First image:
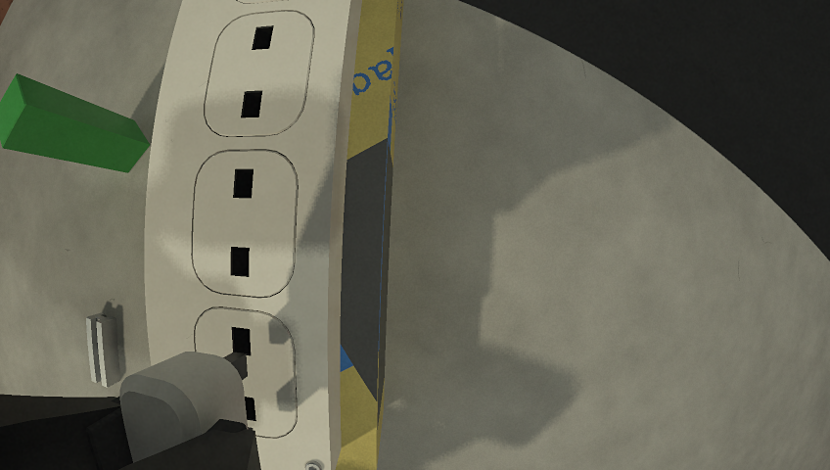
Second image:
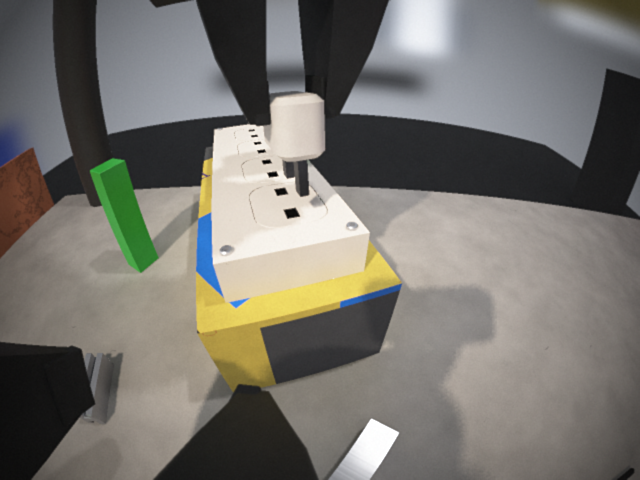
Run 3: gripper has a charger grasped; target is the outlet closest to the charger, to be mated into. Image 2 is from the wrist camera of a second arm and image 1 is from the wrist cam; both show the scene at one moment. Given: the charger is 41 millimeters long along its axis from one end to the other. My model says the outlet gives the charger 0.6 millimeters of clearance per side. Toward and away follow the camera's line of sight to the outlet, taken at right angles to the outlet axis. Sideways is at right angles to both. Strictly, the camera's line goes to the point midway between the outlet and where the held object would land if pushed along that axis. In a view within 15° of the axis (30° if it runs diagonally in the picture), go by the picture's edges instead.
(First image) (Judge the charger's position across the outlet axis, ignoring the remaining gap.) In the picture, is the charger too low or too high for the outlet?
It's too low in the picture.
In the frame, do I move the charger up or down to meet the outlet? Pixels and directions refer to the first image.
up
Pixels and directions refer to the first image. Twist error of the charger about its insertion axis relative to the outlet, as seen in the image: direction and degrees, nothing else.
counterclockwise 2°
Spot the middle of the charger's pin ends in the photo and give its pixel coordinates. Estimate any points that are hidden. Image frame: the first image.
(244, 401)
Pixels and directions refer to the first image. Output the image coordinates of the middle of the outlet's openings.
(243, 376)
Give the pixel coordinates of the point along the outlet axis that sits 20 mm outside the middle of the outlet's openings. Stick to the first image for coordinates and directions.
(213, 403)
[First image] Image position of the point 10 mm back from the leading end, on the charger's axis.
(228, 414)
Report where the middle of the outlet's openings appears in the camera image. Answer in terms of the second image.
(286, 201)
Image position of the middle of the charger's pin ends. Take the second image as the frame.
(295, 184)
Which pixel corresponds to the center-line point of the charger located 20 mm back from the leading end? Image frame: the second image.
(292, 141)
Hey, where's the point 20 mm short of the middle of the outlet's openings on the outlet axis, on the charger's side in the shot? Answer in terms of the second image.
(283, 162)
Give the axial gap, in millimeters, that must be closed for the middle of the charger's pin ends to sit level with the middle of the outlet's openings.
10 mm
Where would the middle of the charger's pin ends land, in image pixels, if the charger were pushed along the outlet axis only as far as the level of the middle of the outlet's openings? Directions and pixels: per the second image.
(296, 203)
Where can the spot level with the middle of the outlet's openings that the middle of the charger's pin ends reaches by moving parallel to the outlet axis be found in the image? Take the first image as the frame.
(256, 387)
